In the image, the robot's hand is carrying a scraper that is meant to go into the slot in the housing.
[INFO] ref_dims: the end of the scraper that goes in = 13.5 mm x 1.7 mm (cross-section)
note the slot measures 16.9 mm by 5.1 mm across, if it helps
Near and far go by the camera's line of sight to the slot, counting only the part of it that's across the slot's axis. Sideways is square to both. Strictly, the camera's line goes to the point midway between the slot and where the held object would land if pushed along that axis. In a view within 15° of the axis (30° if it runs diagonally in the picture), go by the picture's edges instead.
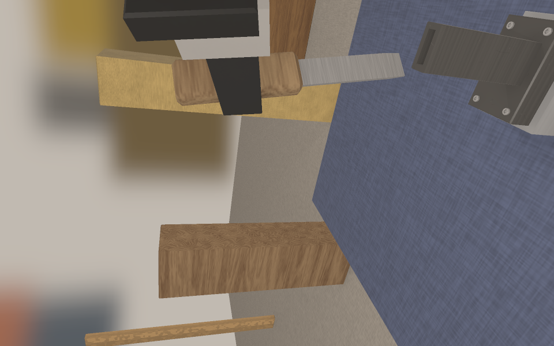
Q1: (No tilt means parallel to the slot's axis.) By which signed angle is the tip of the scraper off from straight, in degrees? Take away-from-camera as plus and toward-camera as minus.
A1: -2°
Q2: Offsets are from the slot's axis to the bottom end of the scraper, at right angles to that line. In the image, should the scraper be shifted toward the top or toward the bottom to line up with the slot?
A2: Toward the top
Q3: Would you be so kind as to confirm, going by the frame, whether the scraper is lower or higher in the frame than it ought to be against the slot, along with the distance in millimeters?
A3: Lower, 9.6 mm
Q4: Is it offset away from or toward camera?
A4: Away
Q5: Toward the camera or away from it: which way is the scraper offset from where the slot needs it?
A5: Away
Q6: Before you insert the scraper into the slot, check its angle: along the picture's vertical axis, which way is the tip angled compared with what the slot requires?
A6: Up
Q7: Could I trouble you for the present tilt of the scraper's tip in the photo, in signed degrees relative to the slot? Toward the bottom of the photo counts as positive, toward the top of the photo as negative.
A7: -11°
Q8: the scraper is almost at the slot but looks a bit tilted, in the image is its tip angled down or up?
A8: its tip is angled up.
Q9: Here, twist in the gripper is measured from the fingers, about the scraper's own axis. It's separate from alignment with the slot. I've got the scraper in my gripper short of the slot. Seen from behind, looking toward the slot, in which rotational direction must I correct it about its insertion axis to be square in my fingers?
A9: Counter-clockwise
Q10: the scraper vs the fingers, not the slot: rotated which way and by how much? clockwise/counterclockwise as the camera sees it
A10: clockwise, 5°
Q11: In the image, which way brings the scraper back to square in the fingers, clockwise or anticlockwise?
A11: anticlockwise
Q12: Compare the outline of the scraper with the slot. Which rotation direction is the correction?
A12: Clockwise
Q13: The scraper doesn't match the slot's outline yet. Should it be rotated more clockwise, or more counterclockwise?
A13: It should be rotated more clockwise.
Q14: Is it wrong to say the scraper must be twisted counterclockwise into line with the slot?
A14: Yes
